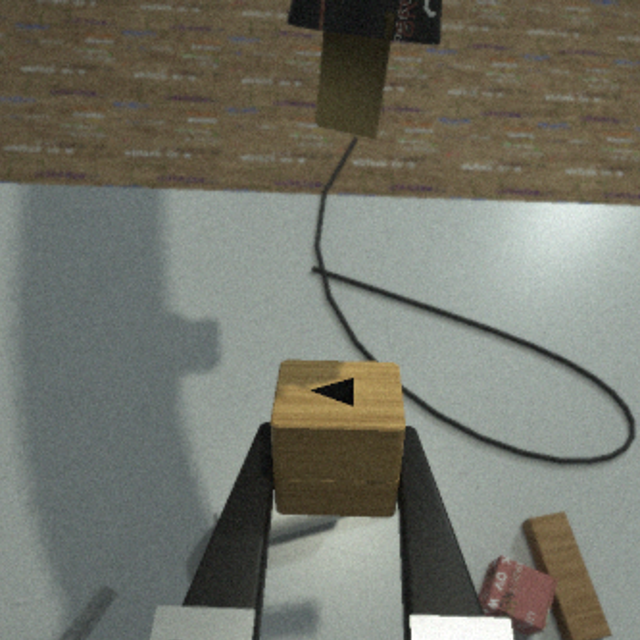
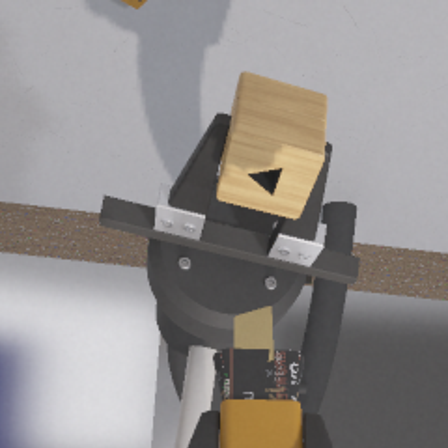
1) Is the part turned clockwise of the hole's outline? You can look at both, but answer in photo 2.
No.
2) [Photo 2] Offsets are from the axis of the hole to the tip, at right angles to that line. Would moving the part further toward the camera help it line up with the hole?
No
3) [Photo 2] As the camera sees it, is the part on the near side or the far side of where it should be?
the near side
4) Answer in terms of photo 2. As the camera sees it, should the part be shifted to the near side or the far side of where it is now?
the far side
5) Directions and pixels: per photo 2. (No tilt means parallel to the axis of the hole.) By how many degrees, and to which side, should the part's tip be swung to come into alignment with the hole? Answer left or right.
6 degrees, right
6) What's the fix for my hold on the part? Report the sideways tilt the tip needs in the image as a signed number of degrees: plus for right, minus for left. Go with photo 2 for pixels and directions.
6°
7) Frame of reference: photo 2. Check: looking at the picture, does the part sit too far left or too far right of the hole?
Too far right
